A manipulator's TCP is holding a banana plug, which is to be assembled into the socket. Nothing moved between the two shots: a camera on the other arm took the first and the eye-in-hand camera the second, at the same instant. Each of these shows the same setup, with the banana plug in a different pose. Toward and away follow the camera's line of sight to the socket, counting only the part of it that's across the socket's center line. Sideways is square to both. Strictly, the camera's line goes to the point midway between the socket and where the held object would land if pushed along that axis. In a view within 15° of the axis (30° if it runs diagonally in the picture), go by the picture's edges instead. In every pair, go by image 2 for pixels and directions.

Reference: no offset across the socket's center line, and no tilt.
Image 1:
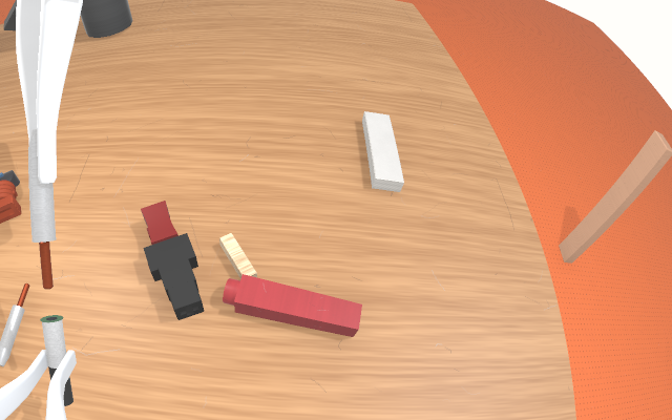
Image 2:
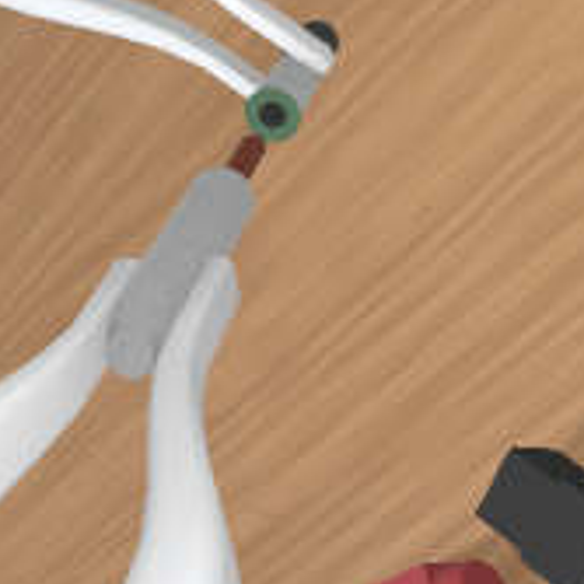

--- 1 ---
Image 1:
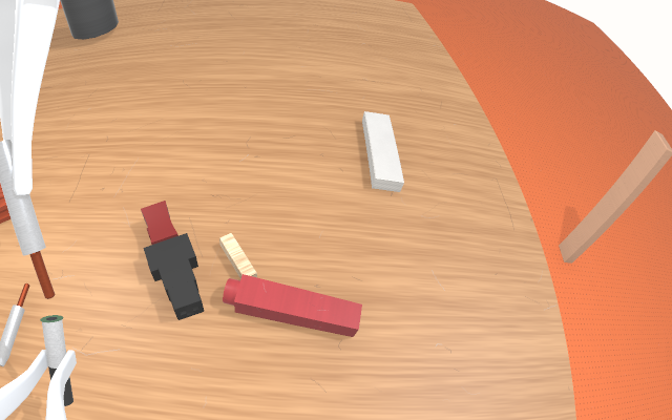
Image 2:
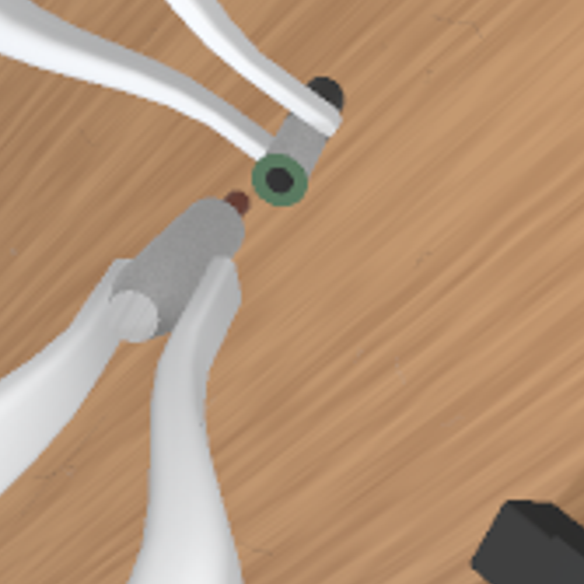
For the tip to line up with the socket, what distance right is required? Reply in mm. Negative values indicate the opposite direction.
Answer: +4.0
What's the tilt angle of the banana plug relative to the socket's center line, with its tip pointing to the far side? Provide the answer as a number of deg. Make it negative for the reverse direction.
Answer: +13
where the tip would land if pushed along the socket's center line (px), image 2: [252, 176]
